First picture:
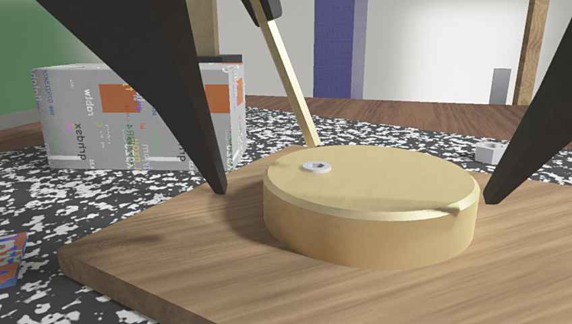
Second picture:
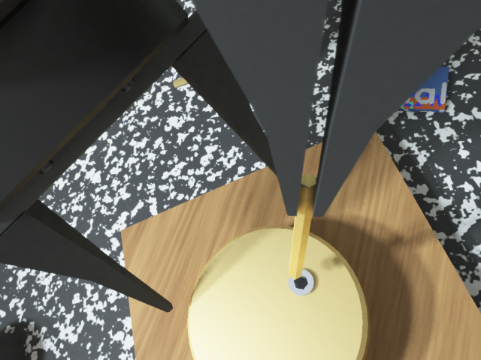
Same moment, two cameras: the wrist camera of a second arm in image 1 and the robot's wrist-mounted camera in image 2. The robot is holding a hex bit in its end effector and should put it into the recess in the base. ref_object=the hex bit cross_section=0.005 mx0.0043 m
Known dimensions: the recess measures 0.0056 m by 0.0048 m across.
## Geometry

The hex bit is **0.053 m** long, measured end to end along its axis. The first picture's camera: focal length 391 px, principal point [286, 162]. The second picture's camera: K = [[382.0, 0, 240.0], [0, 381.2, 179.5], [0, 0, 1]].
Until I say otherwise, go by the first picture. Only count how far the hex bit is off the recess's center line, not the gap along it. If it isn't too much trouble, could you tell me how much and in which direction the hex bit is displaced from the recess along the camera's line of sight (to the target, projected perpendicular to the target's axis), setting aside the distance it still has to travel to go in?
1.6 mm toward the camera
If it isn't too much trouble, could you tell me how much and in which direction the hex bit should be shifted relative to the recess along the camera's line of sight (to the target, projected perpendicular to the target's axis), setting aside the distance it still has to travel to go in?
1.6 mm away from the camera
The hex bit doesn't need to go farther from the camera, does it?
Yes, it does.
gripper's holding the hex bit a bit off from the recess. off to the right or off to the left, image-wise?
to the left
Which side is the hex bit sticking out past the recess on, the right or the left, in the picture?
left
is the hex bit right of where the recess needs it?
no
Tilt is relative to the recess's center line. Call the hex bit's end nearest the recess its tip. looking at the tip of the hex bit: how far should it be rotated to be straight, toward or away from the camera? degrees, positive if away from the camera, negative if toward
+2°
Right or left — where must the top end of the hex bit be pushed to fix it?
It must be pushed to the right.
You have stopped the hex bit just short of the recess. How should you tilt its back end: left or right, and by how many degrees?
Right, 22°
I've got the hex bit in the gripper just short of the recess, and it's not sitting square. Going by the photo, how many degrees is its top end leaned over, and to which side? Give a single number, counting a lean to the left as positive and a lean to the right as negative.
22°
